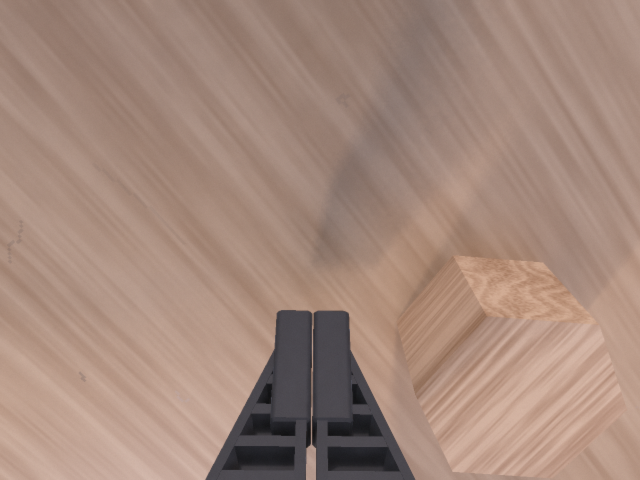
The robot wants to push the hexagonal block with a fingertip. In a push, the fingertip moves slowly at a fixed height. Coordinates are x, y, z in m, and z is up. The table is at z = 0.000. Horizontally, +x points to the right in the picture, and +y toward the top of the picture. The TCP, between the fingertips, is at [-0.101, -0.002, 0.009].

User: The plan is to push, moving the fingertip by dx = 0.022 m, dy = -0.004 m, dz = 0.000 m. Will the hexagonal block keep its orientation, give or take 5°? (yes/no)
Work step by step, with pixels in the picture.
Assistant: The push goes from [312, 326] to [425, 341].
In the picture, it goes mostly right.
The center of mass is at [500, 361]. Projected to the push's height, it's at [495, 351].
The push's line passes through the center of mass.
Pushing right, through the center of mass, slides it with almost no turn.
Answer: yes

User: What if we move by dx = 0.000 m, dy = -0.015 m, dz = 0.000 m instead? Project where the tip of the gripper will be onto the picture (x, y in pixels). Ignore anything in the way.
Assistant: [313, 391]

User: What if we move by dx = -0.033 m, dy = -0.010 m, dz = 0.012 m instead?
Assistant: [131, 409]

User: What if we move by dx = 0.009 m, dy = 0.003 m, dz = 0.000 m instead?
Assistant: [361, 314]
